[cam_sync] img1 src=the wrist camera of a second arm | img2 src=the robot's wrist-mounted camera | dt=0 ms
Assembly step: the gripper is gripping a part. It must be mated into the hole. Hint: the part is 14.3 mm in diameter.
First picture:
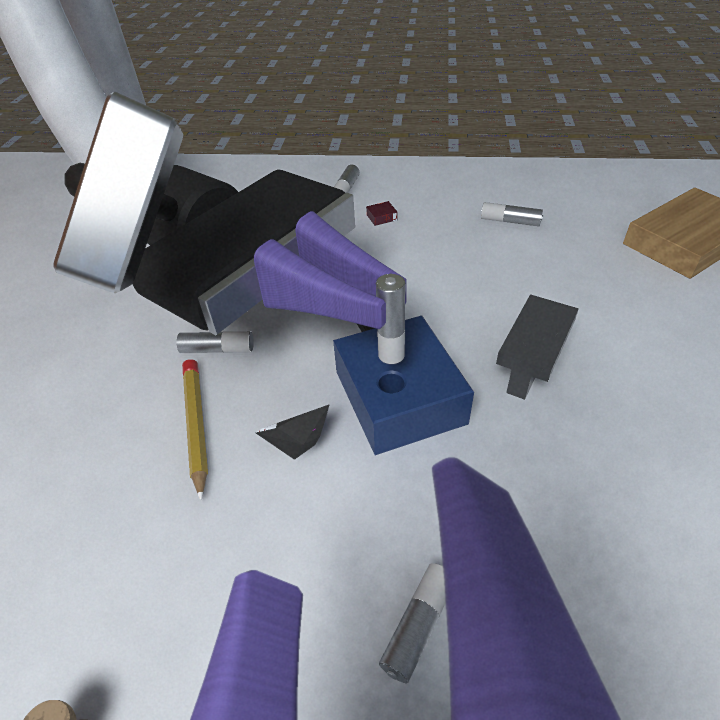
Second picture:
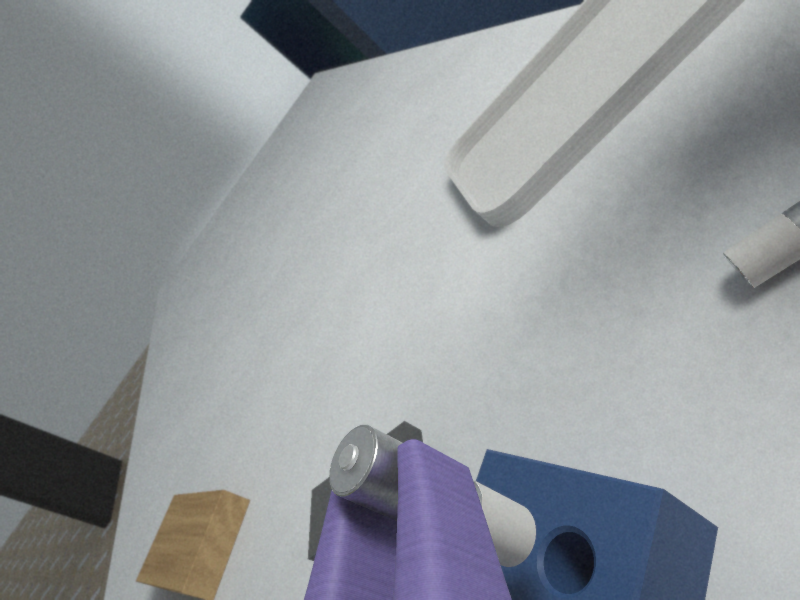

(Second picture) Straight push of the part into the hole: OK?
Yes. It's lined up and straight, so guide it straight in.
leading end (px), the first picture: (391, 355)
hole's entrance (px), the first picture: (391, 381)
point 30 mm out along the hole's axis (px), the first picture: (391, 344)
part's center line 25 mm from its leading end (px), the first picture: (391, 320)
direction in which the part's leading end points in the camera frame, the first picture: [0.05, 0.70, 0.71]
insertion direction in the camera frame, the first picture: [0.04, 0.70, 0.72]
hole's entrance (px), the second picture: (565, 560)
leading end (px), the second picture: (511, 534)
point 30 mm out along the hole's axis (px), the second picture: (490, 523)
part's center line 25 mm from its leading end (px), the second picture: (439, 500)
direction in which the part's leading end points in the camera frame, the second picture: [0.72, 0.50, 0.48]
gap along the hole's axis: 21.8 mm
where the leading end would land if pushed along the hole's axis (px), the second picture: (564, 560)
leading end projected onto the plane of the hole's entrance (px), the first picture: (391, 381)
